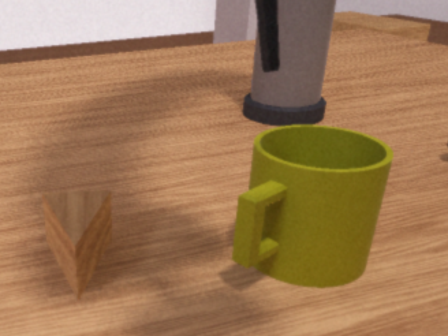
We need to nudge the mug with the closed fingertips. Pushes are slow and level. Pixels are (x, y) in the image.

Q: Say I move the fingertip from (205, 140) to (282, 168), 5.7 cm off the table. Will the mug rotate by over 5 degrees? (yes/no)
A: no
